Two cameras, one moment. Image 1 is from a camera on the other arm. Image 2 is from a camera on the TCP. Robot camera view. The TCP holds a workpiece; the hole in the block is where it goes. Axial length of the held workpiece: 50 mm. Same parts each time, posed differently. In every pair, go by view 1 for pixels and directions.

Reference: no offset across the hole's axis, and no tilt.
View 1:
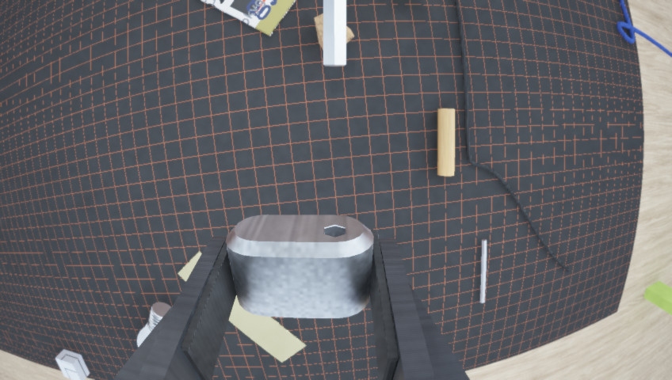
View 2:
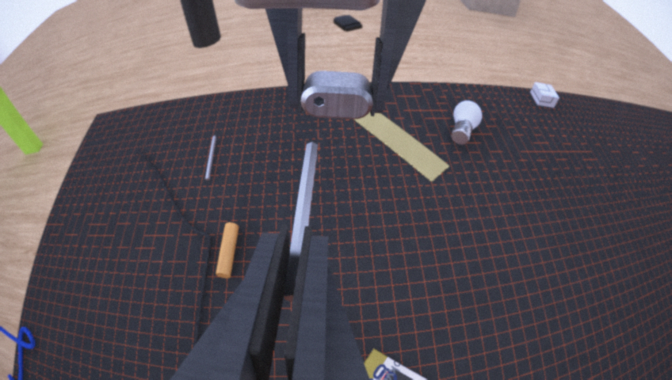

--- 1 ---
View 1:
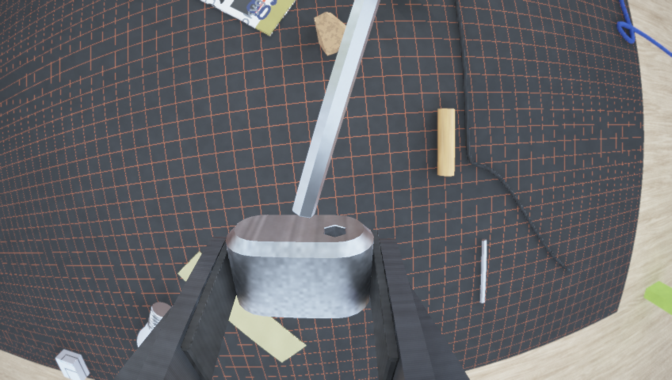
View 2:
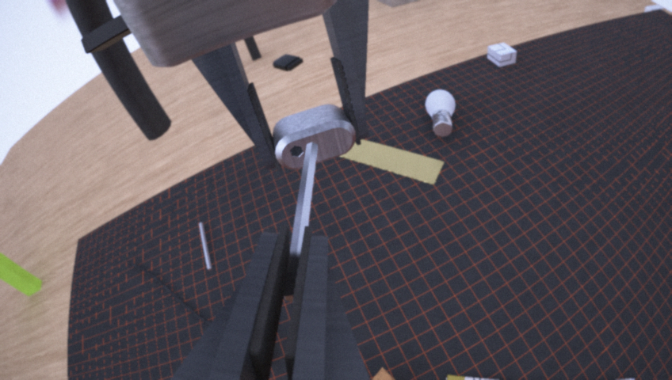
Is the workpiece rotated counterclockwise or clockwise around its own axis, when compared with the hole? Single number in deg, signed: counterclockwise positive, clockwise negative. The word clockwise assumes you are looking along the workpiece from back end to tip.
-15

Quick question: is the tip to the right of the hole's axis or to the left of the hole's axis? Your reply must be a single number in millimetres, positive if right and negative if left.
-5.4

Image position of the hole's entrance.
(334, 230)

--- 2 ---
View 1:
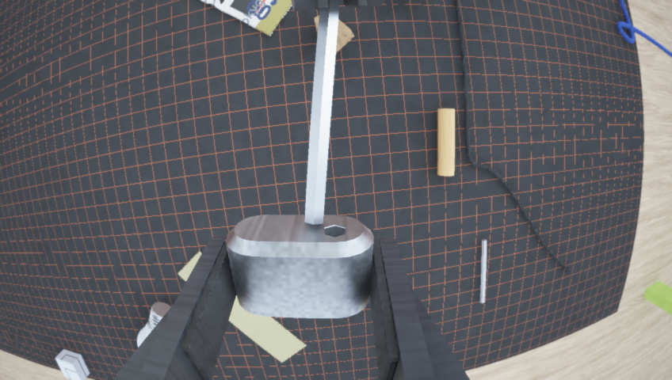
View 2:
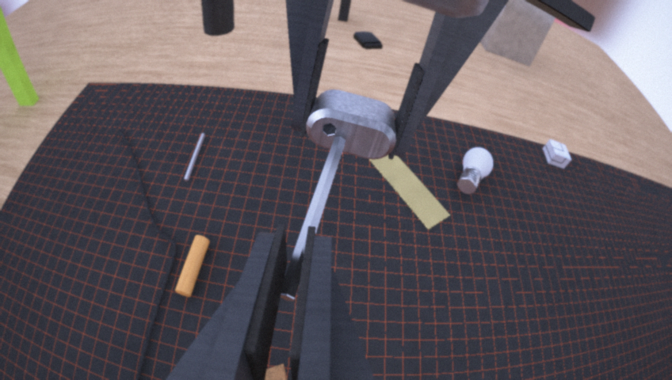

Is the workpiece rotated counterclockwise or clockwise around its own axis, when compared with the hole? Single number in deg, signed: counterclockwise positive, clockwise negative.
2

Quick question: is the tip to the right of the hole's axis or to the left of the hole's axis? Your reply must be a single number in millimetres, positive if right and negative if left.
-3.8

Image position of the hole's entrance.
(334, 230)
